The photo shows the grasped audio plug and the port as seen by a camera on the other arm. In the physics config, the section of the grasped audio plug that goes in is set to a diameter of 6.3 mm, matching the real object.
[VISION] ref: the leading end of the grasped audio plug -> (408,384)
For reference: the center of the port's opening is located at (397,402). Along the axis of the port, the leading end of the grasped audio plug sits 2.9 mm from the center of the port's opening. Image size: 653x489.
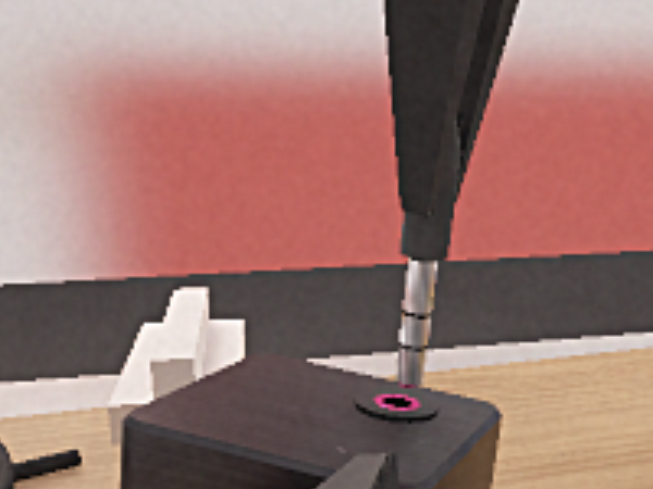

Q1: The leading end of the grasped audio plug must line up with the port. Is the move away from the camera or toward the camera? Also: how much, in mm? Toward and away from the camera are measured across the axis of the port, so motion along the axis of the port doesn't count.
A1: Can't tell exactly from this view: probably between 10.0 mm toward and 0.0 mm. I'd look again from closer, or from another side.
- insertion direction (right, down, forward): [-0.13, 0.94, 0.32]
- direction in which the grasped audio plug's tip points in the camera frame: [-0.13, 0.94, 0.32]
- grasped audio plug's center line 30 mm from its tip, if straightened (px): (423,255)
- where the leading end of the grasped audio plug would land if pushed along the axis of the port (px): (407,397)
